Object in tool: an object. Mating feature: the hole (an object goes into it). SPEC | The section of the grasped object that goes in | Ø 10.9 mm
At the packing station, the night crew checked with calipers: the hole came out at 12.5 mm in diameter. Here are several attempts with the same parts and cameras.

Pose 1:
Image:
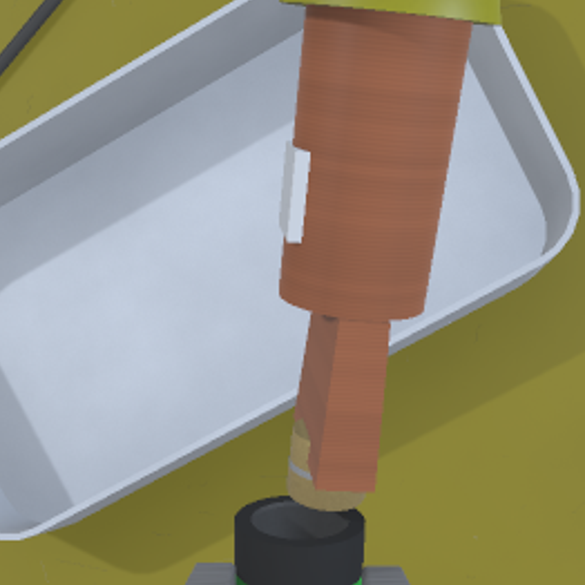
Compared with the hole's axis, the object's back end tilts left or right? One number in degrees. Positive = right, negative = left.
5
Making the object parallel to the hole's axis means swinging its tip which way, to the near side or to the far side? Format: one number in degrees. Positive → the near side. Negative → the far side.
4
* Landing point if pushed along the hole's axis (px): x=324, y=512
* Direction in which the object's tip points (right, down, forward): [-0.09, 0.88, 0.47]

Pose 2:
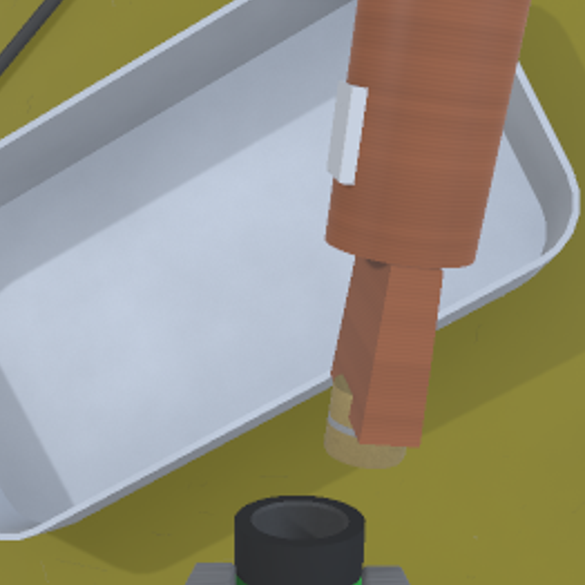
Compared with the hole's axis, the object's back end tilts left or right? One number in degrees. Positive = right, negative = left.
6
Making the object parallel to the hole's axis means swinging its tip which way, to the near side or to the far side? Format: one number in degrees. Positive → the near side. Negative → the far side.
5
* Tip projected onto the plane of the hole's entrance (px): x=360, y=515
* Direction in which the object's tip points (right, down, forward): [-0.12, 0.87, 0.48]

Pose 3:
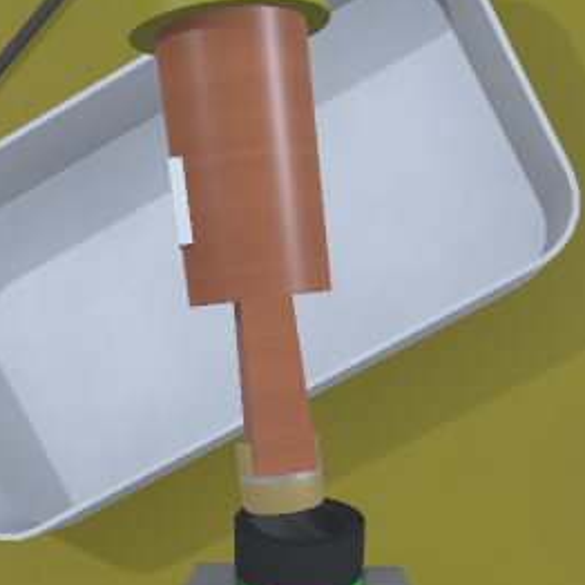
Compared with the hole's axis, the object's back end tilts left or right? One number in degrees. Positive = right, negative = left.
-7
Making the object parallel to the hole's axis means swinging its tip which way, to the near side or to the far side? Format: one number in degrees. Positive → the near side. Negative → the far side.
-10
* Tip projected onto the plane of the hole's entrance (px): x=283, y=523
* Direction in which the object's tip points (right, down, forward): [0.11, 0.96, 0.24]

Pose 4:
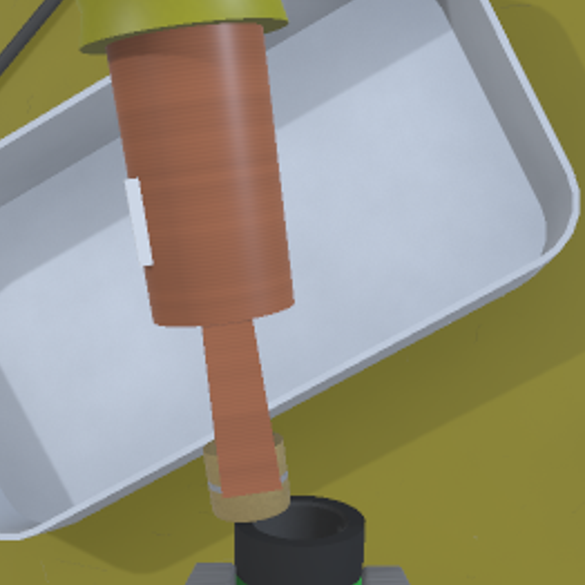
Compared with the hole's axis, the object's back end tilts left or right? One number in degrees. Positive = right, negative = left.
-8
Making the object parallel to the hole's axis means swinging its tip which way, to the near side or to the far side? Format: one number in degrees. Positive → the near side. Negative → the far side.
-1
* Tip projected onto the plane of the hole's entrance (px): x=252, y=513
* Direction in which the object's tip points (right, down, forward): [0.12, 0.92, 0.38]

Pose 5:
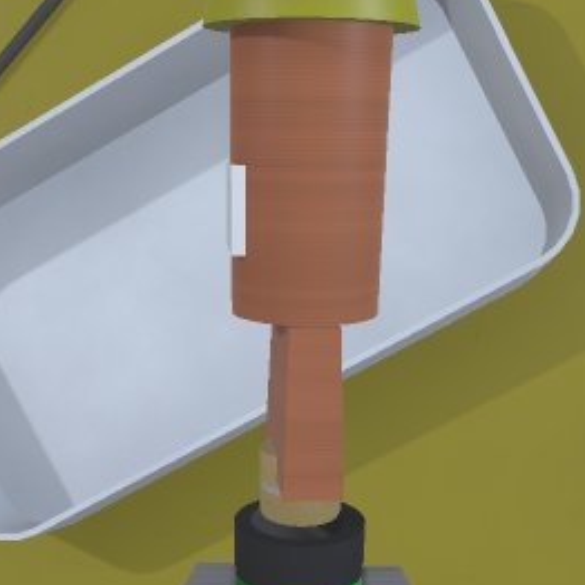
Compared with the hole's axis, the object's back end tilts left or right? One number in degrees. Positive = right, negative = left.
0
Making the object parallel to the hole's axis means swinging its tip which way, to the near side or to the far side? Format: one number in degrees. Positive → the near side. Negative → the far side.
0
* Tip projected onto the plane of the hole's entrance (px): x=299, y=519
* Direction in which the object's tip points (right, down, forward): [-0.01, 0.91, 0.40]

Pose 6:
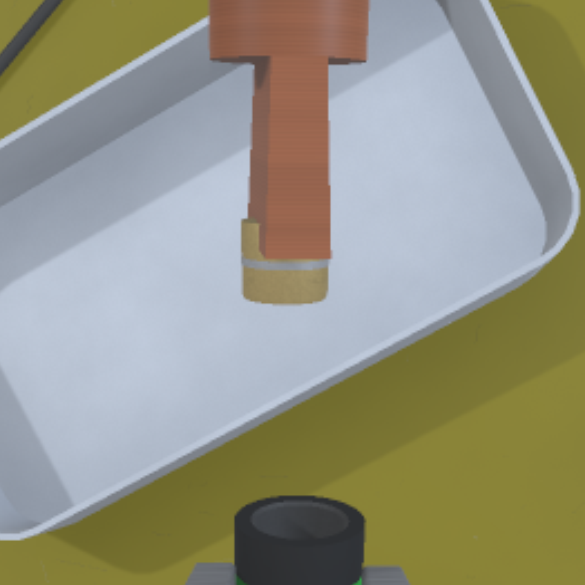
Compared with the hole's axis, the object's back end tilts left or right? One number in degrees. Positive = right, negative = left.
0
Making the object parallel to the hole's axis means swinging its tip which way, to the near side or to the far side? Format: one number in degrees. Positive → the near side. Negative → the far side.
0
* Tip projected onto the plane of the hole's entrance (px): x=281, y=508
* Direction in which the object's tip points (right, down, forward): [-0.01, 0.91, 0.40]

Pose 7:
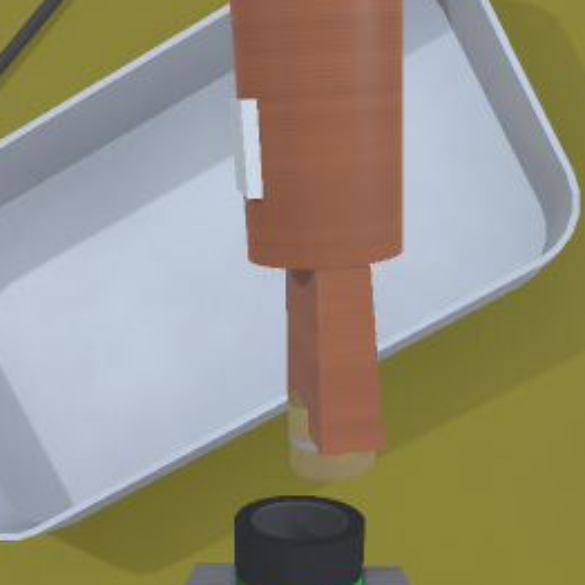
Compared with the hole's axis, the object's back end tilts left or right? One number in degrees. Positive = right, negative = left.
-4
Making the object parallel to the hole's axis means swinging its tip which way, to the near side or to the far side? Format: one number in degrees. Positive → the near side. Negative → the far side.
3
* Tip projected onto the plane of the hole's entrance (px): x=330, y=526
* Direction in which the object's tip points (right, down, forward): [0.06, 0.89, 0.45]
